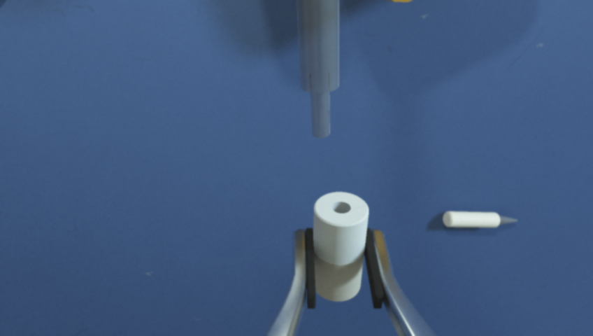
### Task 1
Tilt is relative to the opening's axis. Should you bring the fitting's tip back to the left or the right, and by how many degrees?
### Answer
The left, 2.9°
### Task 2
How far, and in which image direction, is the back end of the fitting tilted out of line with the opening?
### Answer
2.9° to the left
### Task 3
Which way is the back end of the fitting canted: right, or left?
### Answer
It's canted left.
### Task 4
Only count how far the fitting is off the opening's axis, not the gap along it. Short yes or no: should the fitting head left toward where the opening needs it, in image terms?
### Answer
No
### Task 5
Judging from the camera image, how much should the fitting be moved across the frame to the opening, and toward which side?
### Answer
6.2 mm toward the right
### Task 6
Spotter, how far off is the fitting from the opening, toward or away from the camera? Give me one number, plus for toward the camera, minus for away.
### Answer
-3.7 mm
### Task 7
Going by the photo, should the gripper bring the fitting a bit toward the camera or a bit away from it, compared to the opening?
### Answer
A bit toward the camera, 3.7 mm.
